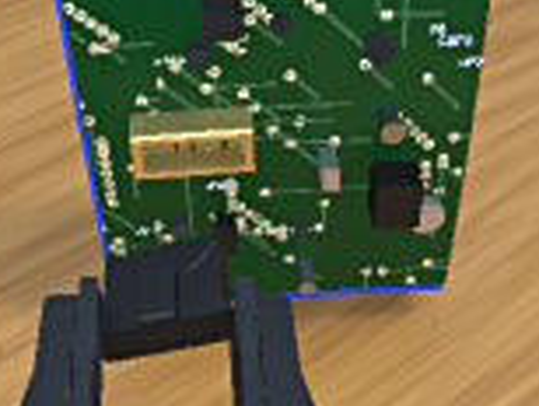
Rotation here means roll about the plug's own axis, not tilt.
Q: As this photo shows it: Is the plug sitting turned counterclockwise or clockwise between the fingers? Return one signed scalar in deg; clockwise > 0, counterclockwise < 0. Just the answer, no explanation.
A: -16
